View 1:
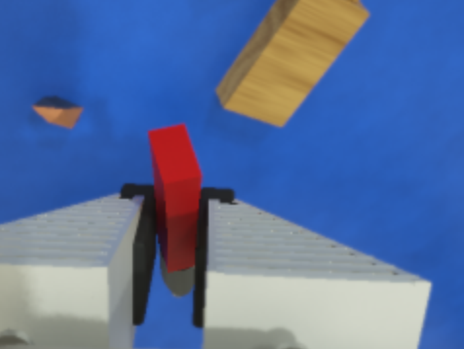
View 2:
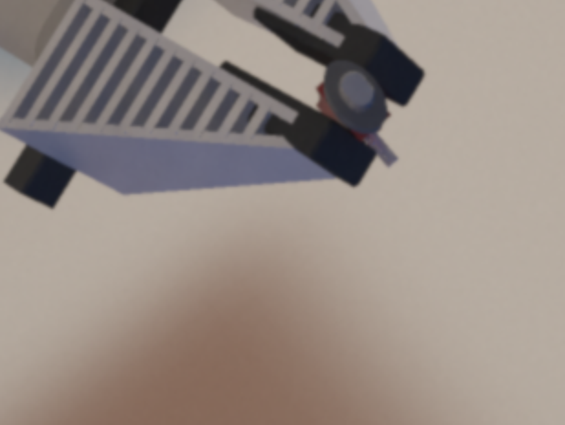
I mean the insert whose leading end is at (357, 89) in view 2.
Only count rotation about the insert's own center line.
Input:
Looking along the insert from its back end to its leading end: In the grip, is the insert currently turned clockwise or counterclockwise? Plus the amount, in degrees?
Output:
18° counterclockwise

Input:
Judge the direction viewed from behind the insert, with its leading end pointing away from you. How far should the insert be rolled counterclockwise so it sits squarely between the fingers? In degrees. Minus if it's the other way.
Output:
-18

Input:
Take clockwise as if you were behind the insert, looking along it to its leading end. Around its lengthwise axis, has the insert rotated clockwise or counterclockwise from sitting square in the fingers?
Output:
Counterclockwise

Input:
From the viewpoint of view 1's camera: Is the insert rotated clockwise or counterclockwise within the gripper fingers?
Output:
Counterclockwise
